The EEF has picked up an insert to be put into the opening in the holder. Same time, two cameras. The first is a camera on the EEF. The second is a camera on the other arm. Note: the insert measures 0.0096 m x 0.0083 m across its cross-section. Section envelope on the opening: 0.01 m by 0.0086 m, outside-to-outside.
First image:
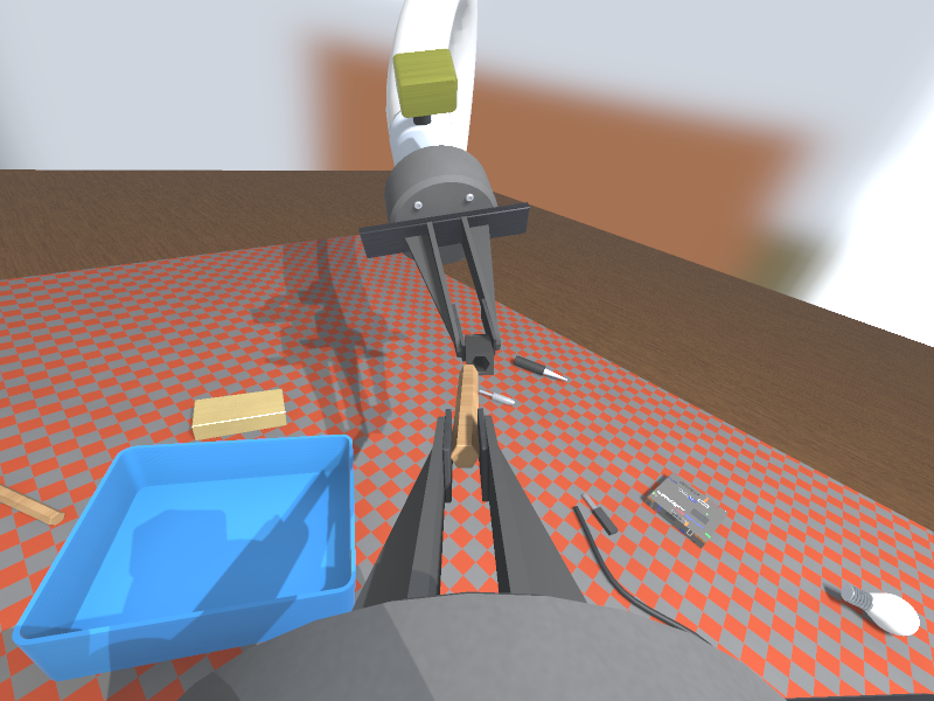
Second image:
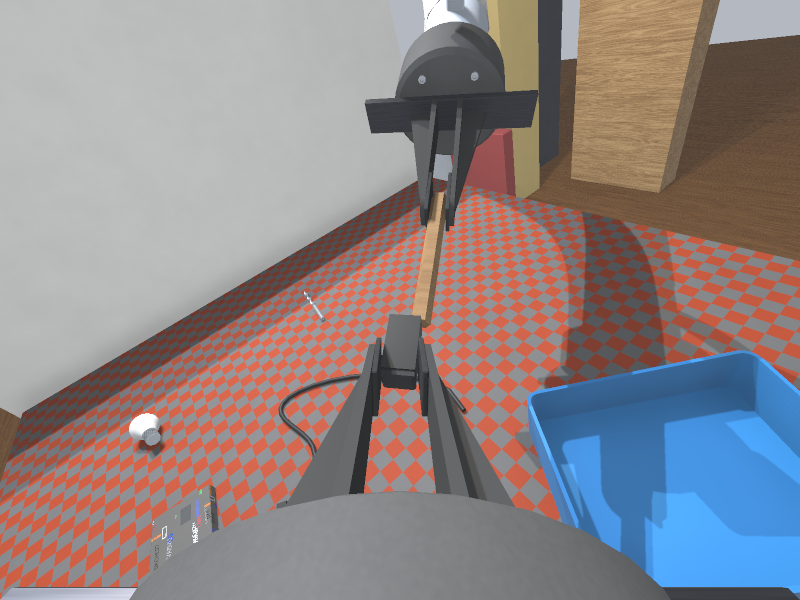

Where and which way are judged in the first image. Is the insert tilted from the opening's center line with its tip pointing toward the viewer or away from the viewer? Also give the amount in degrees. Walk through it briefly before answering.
If it were straight, the insert would be seen about 25° from end-on
It's seen about 19° from end-on
Its rear end leans 25 - 19 = 6° toward the viewer, so its tip points away from the viewer
=> Away, 6 degrees
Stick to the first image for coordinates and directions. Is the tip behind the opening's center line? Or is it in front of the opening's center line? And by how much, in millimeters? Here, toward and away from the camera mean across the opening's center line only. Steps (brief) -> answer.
The first image: tip at (468, 372), opening at (480, 364)
The second image: tip at (420, 323), opening at (406, 322)
Let g be the gap along the axis, d the offset away from the first image's camera, and s the offset to the right in the first image
s ≈ -6.5 mm
In the first image it looks 3.0 mm out along the axis: 0.41 g + 0.91 d + 0.03 s = 3.0
In the second image it looks 0.3 mm out along the axis: 0.85 g - 0.53 d - 0.04 s = 0.3
Solving: g = 1.7 mm, d = 2.7 mm
=> Behind, 2.7 mm
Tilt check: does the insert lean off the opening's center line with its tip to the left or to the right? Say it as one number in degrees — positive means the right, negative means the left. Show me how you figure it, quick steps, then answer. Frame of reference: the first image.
Tip at (468, 372)
50 mm back along its center line: (466, 413)
If it were straight, that would be at (473, 424)
The difference has a component of 5.2 px to the left
At about 2.47 px/mm, that's 5.2 / 2.47 = 2.1 mm
Its rear end leans asin(2.1 / 50) = 2° that way, so its tip points to the right
=> 2
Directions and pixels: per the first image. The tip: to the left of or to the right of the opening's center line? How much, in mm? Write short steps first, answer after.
Tip at (468, 372), opening at (480, 364)
Gap along the axis ≈ 1.7 mm
Pushed straight in, it lands at (468, 370)
Its miss has a component of 12.3 px to the left
Scale that way ≈ 1.9 px/mm
Offset = 12.3 / 1.9 = 6.5 mm
=> Left, 6.5 mm
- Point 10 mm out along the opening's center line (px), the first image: (481, 372)
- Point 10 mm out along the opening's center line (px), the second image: (408, 304)
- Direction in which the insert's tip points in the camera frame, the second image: [-0.17, 0.86, -0.48]
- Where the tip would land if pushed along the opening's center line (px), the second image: (420, 327)
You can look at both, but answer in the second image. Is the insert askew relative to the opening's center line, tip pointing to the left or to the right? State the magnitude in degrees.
Left, 2 degrees
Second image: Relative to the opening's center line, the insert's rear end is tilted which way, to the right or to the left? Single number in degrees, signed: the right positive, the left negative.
2
